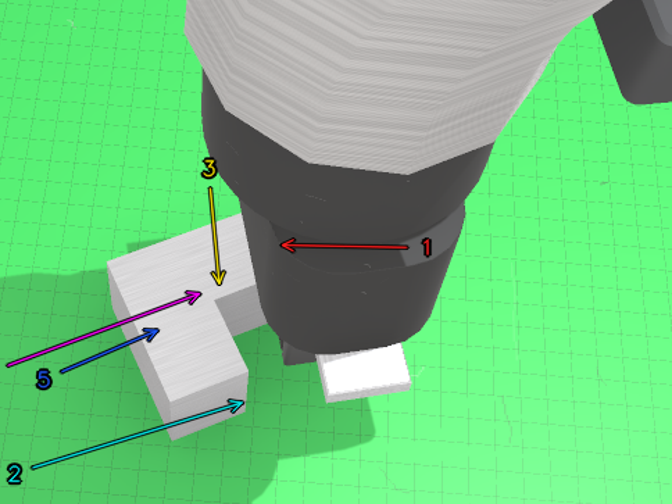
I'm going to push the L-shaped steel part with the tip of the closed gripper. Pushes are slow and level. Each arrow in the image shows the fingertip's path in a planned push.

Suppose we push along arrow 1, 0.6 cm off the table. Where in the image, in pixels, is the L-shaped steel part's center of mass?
(221, 301)

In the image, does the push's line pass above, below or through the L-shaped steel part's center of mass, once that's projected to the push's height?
Above it

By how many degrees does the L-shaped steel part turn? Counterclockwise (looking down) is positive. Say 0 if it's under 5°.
14
